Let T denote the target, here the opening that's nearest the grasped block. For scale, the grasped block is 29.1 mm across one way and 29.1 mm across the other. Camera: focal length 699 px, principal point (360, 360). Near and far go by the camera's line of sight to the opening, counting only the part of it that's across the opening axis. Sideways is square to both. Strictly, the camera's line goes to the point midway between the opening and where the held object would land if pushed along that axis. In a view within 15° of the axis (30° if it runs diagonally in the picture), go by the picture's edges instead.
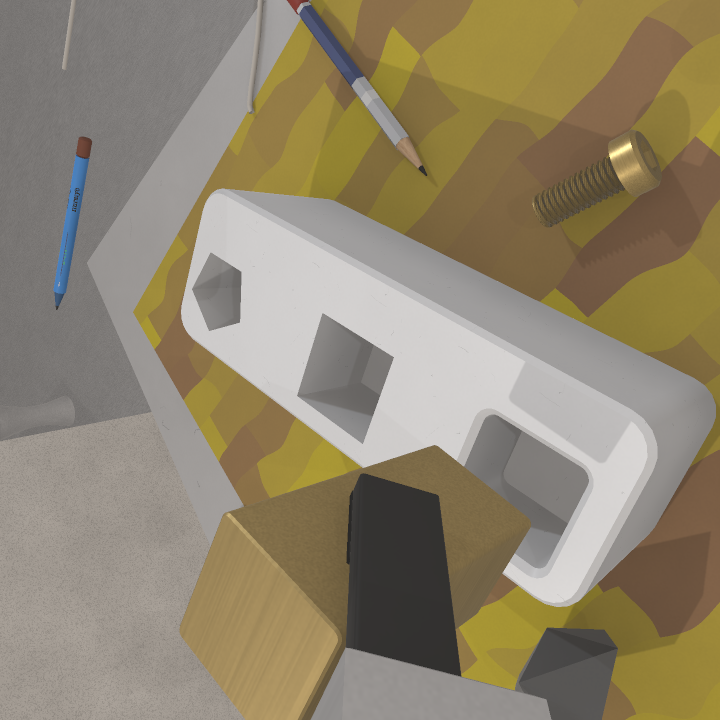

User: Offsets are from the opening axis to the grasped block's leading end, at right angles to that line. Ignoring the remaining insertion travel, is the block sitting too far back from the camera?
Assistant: No.
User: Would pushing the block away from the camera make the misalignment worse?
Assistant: No
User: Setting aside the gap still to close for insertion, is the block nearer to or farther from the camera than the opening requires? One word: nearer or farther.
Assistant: nearer
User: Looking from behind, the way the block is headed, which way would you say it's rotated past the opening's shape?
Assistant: Clockwise.
